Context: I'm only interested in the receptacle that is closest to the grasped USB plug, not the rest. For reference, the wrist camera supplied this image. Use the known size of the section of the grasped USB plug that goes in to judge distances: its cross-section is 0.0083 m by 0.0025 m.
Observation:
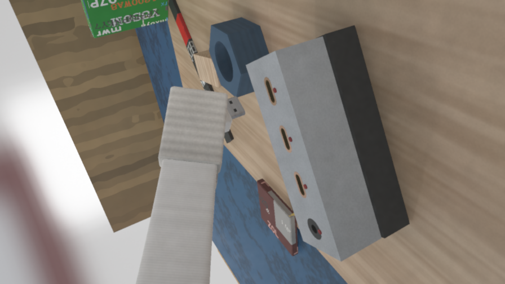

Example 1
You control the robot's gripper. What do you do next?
Roll the grasped USB plug 29 degrees clockwise, as seen from its tail end. Move the grasped USB plug 1.2 mm up in the image and 2.6 mm toward the camera. Then guide it straight in.
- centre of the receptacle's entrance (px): (270, 91)
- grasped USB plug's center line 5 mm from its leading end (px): (228, 109)
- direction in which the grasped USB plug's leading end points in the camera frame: [0.87, -0.34, 0.36]
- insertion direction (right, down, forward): [0.87, -0.35, 0.34]

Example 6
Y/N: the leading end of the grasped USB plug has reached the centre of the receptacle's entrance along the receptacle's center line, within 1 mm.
no
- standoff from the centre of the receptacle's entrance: 12.2 mm
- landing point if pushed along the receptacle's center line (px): (268, 95)
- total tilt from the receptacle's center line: 1 degree
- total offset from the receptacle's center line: 2.9 mm
